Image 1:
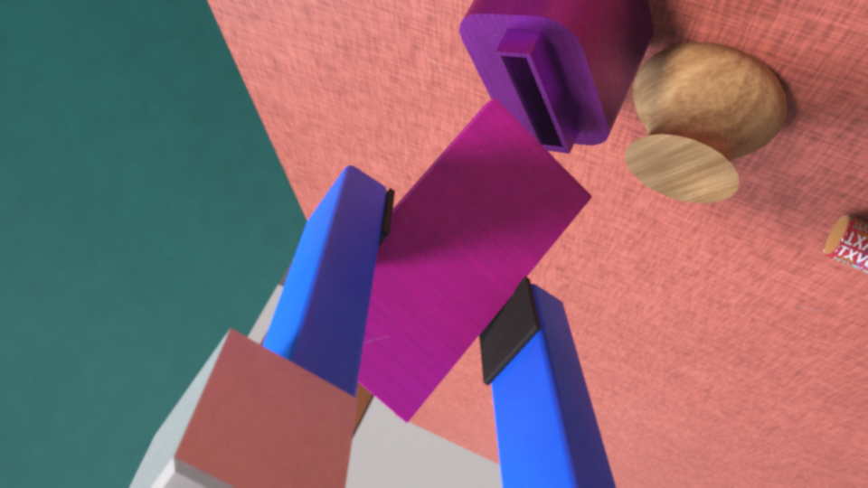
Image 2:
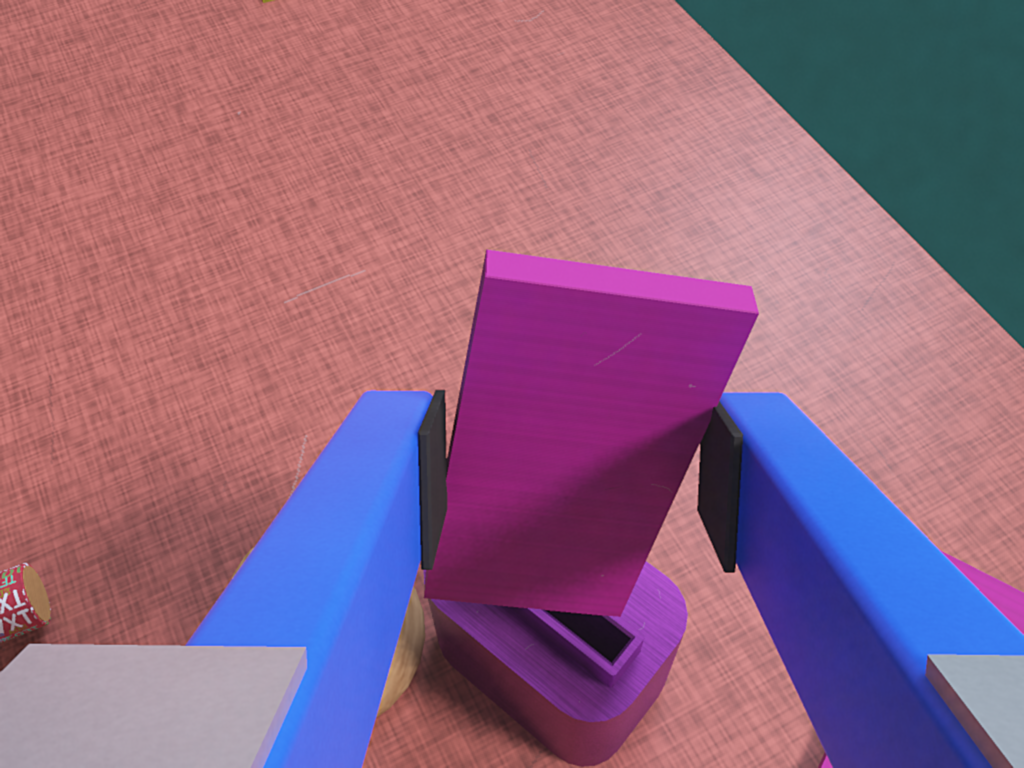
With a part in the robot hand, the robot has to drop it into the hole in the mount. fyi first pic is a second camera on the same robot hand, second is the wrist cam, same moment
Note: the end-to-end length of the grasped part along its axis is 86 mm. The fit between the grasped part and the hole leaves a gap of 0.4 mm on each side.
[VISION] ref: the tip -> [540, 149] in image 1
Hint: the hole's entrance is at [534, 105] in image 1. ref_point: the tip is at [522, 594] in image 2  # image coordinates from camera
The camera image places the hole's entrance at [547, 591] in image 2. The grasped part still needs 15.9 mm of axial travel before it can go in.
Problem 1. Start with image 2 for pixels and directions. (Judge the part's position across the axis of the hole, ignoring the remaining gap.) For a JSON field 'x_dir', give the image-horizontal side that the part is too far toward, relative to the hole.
left
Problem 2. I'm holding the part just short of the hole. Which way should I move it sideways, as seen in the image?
Right.
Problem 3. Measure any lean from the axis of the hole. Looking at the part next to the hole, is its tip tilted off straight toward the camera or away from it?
Its tip is tilted off toward the camera.
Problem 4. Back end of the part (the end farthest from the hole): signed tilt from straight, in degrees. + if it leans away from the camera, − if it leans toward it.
12°
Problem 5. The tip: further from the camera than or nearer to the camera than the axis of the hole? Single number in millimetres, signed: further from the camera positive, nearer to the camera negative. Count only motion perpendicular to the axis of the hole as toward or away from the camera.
-7.1
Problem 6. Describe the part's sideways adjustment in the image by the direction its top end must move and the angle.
Left, 11°
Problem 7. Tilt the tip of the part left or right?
Right
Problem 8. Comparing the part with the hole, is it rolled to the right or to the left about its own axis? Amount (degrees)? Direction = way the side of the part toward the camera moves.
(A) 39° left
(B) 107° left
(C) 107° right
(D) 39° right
D
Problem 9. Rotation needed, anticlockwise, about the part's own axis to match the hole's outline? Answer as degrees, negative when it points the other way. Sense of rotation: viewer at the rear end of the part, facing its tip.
-39
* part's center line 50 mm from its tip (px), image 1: [432, 275]
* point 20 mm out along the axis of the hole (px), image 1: [509, 157]
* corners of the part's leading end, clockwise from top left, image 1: [487, 101], [495, 97], [592, 196], [582, 197]
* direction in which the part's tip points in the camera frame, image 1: [0.64, -0.74, 0.19]
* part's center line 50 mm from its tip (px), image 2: [572, 438]
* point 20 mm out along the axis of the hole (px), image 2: [548, 555]
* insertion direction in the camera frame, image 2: [0.02, 0.55, 0.84]
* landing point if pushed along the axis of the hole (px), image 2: [523, 621]
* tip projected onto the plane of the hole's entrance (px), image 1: [560, 107]
